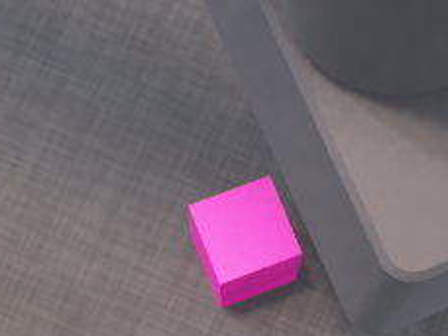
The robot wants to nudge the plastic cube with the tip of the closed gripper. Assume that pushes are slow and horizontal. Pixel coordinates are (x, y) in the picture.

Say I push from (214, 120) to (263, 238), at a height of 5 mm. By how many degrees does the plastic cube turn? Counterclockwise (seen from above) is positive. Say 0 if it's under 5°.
-33
